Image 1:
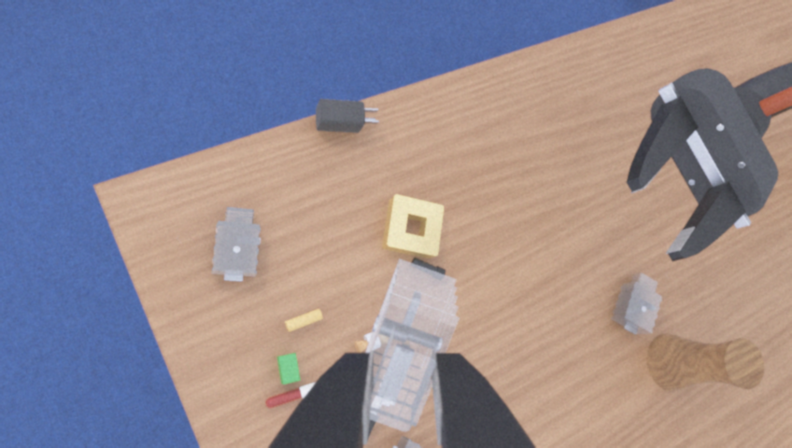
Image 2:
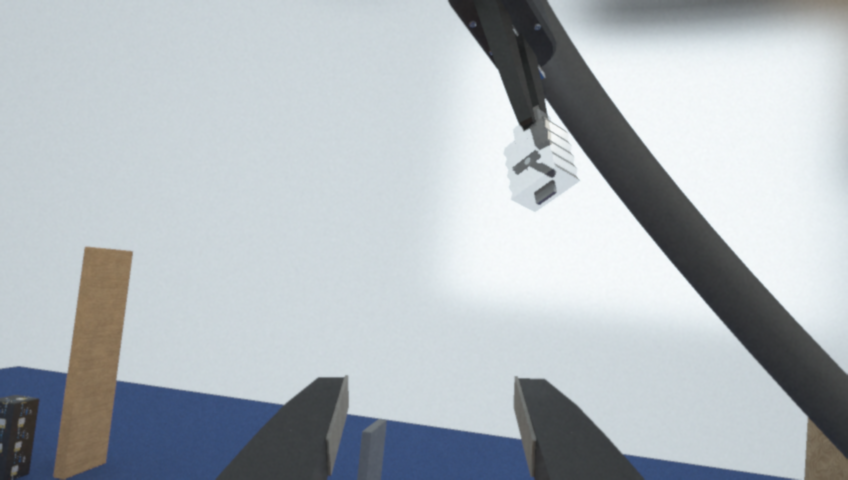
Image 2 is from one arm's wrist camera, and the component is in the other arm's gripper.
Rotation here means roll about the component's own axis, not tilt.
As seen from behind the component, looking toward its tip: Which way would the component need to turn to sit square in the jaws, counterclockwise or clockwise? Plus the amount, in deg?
19 degrees counterclockwise
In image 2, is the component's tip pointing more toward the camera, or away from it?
toward
